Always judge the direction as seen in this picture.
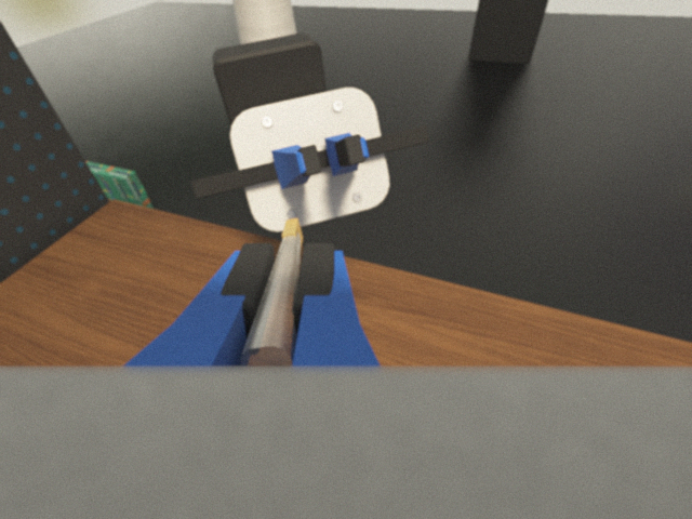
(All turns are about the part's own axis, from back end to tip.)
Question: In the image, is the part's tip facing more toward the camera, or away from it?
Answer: Away
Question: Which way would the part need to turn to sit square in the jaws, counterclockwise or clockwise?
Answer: Clockwise
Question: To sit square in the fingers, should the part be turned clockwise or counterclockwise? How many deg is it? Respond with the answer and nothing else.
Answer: 9 degrees clockwise
